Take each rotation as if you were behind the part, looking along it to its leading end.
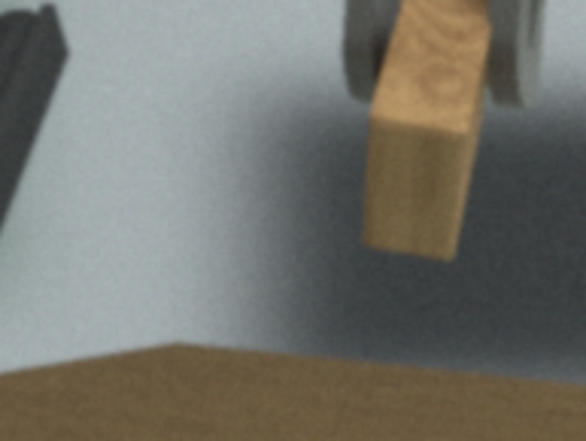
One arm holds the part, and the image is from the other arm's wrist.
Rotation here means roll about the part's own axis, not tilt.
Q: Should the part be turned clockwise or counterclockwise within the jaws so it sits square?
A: Clockwise
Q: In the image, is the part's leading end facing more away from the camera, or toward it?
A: Toward
